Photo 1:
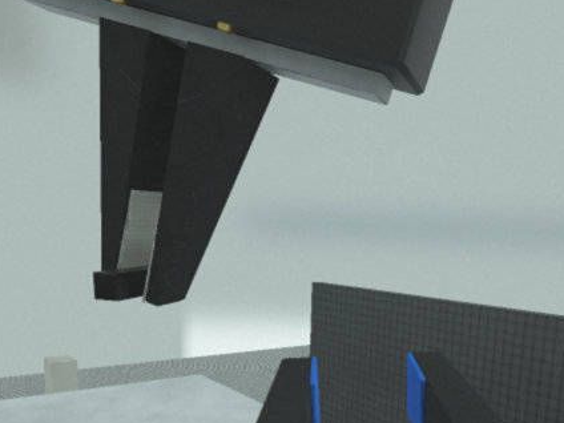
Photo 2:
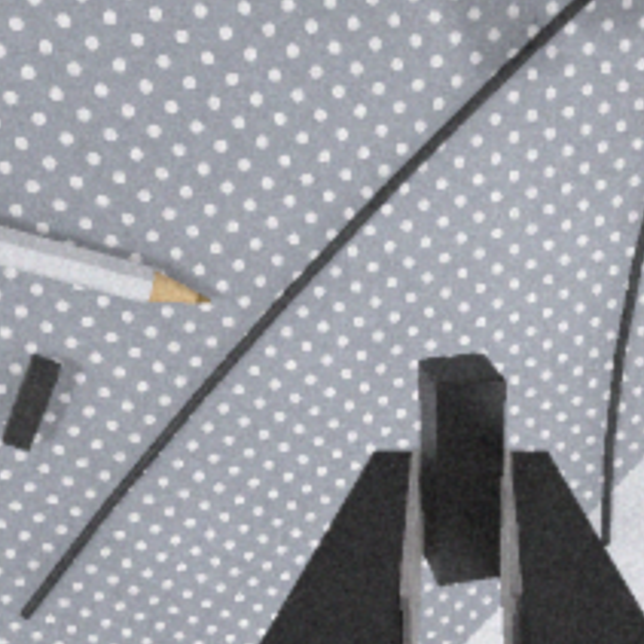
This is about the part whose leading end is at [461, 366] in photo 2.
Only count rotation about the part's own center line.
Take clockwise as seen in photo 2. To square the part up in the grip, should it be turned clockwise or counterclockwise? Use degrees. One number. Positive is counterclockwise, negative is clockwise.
-16
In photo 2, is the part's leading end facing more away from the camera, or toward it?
Toward
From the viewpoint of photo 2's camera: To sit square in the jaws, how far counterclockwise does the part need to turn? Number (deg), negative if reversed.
-16
